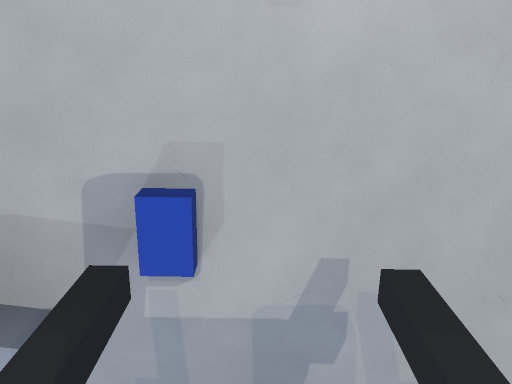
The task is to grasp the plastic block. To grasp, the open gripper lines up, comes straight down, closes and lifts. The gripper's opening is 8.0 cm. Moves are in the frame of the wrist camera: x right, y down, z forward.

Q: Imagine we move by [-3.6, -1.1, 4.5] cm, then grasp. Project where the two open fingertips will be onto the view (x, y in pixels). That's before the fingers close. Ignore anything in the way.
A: [79, 232] and [265, 235]

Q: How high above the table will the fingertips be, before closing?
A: 0.8 cm

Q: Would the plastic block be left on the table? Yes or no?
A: No
